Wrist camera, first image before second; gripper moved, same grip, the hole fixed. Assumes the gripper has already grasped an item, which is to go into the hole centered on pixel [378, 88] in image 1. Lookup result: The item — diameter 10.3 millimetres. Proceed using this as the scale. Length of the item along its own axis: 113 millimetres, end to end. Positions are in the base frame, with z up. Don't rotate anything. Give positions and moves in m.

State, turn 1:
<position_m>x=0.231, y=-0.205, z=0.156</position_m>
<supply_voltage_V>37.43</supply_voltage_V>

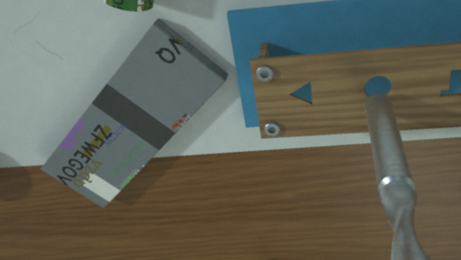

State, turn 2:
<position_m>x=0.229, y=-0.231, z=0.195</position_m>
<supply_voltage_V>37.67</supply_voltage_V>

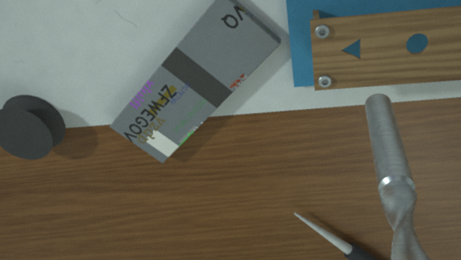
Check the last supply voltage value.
37.67 V

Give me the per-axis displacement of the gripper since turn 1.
x=-0.002, y=-0.026, z=0.039

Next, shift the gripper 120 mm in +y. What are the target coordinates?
x=0.229, y=-0.111, z=0.195
